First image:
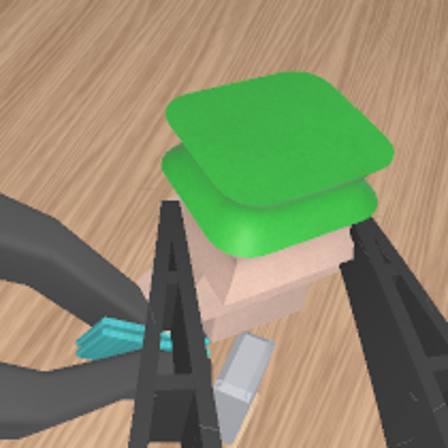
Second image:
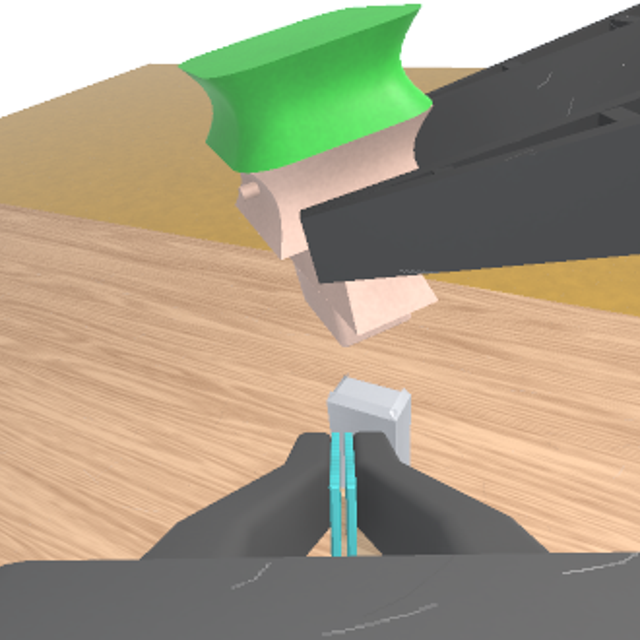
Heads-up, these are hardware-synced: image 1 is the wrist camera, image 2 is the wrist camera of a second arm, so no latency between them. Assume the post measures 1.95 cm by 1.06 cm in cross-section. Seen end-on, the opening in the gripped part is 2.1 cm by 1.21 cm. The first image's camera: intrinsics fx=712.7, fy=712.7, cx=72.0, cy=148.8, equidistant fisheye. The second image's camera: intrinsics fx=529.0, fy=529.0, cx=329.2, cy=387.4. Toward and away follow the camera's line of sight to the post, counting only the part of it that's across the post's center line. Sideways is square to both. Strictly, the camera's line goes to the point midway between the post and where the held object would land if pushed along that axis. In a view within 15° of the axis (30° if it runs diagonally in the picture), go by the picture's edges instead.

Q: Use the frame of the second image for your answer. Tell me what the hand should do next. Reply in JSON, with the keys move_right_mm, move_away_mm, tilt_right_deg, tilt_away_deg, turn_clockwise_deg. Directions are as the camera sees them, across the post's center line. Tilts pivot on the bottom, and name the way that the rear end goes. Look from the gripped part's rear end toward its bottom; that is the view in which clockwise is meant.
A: {"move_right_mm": 2.0, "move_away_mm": 4.5, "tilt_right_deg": 9, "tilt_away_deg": -2, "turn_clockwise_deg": -41}
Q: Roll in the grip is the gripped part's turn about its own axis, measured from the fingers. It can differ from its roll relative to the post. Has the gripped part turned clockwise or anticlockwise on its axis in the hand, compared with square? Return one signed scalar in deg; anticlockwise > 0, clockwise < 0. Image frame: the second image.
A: 19
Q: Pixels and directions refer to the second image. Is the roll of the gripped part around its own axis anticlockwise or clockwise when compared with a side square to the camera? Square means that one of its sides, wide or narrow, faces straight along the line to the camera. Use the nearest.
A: Anticlockwise
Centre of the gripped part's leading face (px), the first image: (242, 302)
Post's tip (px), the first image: (246, 362)
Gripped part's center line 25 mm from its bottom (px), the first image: (260, 226)
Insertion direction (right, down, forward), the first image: [0.07, 0.67, 0.74]
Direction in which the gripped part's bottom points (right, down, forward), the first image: [0.02, 0.77, 0.64]
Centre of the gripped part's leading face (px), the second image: (354, 308)
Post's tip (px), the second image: (368, 392)
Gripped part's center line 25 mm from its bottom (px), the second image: (326, 195)
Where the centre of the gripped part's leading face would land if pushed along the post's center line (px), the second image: (361, 404)
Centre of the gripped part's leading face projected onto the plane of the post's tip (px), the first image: (228, 355)
